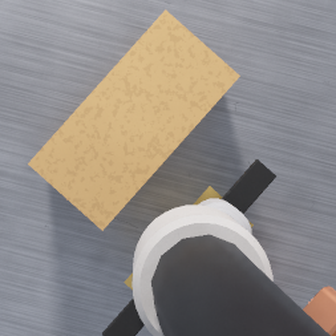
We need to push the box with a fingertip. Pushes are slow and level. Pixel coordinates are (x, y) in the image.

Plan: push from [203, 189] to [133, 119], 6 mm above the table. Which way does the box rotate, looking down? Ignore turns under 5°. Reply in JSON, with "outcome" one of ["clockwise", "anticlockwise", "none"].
{"outcome": "none"}
